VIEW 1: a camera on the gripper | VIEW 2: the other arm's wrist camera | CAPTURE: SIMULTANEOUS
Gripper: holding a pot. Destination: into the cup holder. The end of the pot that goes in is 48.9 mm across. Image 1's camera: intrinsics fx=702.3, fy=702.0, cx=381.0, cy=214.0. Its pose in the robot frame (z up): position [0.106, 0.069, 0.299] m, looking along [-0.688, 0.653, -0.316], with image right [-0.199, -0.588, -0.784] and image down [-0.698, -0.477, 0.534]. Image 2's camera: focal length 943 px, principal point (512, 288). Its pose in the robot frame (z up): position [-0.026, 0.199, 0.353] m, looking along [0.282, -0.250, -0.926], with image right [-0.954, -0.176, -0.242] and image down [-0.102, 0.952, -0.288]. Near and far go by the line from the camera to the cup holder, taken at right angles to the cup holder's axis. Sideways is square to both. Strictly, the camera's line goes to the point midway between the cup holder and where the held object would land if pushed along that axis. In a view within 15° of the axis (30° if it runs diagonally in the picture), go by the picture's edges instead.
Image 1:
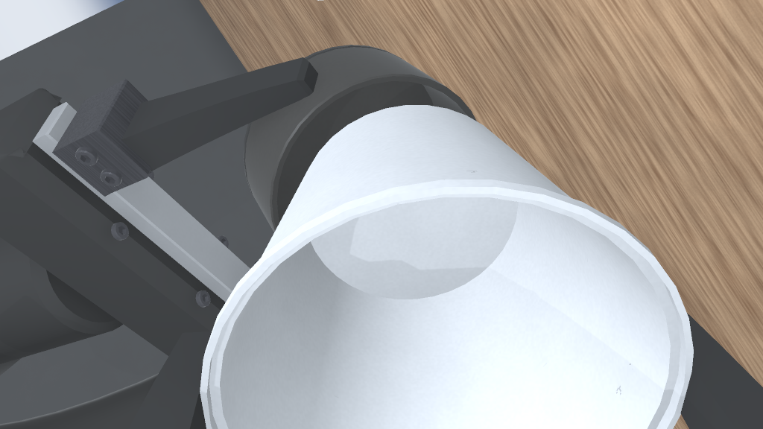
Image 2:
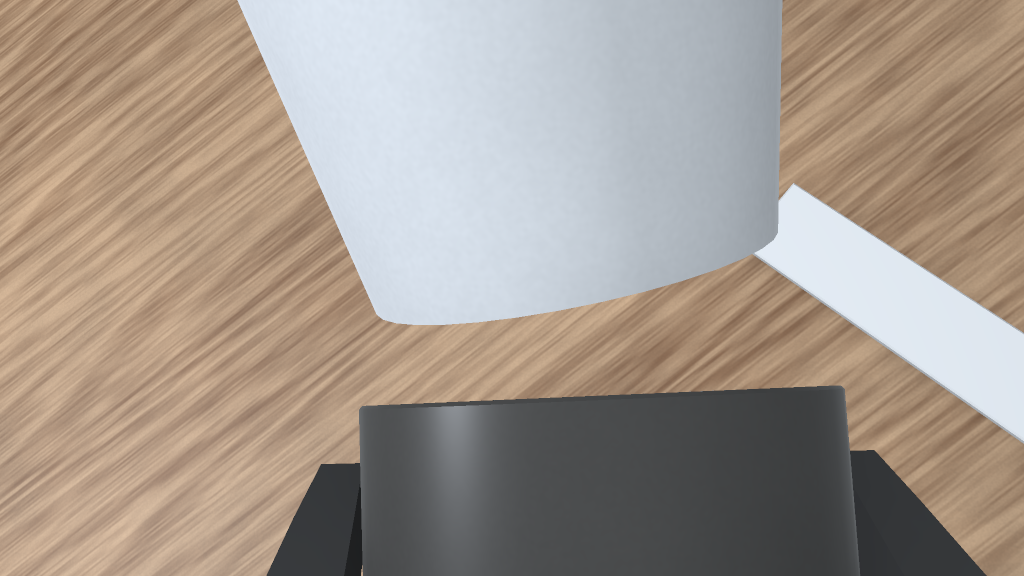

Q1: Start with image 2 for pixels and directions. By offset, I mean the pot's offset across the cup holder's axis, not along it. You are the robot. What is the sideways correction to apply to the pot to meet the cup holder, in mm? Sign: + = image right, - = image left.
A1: +2 mm
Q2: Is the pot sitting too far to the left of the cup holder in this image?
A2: Yes
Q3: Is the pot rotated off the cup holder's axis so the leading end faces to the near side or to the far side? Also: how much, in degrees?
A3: 17.7 degrees to the far side
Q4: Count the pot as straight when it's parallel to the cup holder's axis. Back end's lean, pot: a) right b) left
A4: b
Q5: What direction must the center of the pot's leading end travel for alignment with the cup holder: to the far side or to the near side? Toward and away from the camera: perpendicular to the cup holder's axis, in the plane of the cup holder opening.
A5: near side
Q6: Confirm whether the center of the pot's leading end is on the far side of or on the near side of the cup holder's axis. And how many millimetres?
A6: 1 mm to the far side
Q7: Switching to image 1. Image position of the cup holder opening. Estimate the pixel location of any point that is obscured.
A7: (384, 188)
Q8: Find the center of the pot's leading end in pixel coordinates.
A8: (411, 210)
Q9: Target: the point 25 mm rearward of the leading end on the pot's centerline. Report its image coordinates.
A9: (423, 273)
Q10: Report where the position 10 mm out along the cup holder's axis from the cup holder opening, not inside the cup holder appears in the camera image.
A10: (401, 206)
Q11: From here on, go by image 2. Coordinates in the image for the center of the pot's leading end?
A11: (572, 265)
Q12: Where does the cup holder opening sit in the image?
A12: (596, 395)
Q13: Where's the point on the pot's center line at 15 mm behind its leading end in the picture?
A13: (547, 143)
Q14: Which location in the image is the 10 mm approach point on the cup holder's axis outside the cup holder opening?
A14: (591, 312)
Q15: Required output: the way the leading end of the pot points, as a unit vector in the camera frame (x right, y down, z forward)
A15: [0.21, 0.96, 0.18]
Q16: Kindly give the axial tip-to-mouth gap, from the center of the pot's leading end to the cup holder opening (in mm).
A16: 16
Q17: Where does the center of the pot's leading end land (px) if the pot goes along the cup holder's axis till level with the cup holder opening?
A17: (579, 396)
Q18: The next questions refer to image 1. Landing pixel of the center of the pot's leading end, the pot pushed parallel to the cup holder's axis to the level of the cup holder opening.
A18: (383, 181)
